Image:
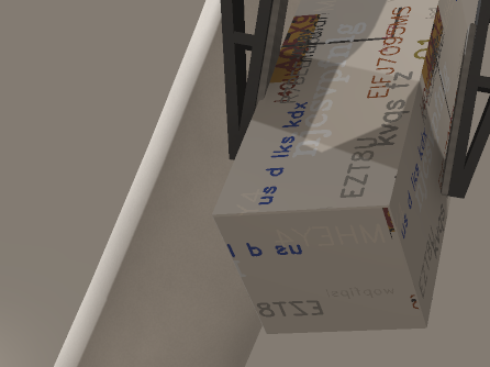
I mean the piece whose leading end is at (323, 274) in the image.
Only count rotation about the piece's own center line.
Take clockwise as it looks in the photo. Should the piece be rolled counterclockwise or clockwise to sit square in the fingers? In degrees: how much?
clockwise, 19°

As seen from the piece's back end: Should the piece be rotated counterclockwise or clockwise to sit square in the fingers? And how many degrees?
counterclockwise, 19°

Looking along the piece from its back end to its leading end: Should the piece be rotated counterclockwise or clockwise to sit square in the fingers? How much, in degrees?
counterclockwise, 19°

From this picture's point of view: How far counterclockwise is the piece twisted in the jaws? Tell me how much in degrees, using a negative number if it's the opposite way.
19
